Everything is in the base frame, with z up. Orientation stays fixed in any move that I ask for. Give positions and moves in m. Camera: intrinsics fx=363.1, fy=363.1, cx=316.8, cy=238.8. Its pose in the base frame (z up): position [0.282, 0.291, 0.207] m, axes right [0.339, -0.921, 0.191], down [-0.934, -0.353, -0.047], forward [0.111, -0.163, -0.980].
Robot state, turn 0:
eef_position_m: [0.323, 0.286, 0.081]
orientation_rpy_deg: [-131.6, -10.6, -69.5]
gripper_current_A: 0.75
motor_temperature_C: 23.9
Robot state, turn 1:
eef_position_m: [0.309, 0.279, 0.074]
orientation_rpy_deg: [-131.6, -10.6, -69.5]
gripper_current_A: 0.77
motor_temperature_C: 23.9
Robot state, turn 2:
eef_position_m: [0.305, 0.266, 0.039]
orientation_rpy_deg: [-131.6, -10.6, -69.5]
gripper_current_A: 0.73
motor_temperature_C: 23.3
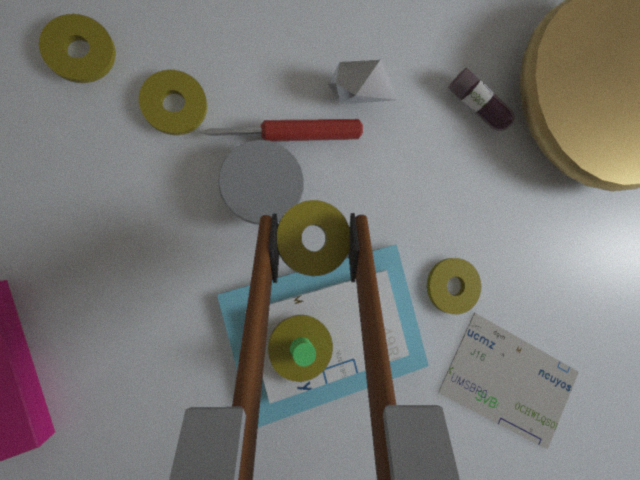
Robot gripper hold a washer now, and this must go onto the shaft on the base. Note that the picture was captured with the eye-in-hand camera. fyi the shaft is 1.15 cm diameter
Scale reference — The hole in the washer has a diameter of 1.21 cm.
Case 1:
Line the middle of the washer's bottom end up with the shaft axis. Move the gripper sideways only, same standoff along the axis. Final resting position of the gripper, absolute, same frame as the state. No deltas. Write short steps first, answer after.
Now at [0.305, 0.266, 0.039]
Move by [-0.054, -0.019, 0.000]
x: 0.305 - 0.054 = 0.251
y: 0.266 - 0.019 = 0.247
z: 0.039 + 0.000 = 0.039
Answer: [0.251, 0.247, 0.039]
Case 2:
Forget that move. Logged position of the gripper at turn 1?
[0.309, 0.279, 0.074]
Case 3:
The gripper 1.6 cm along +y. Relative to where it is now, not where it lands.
[0.000, 0.016, 0.000]
